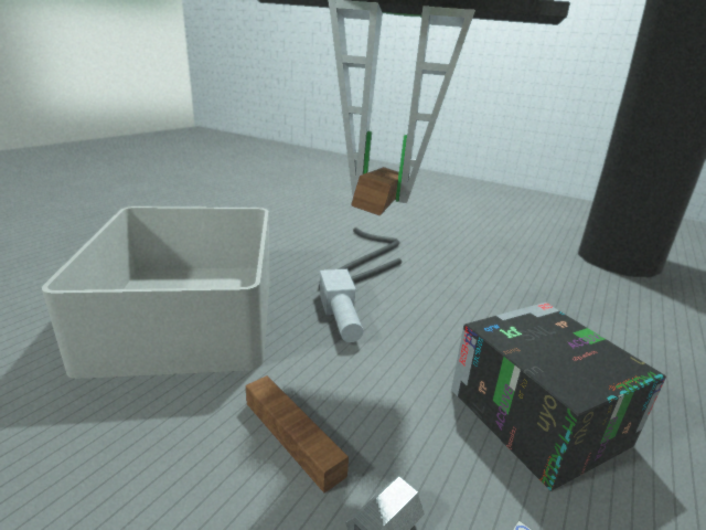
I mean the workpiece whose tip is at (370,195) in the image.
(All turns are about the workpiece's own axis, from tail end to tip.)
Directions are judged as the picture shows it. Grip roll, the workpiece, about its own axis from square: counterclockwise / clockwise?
Clockwise
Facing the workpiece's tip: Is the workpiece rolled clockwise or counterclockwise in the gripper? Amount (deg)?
Clockwise, 11°
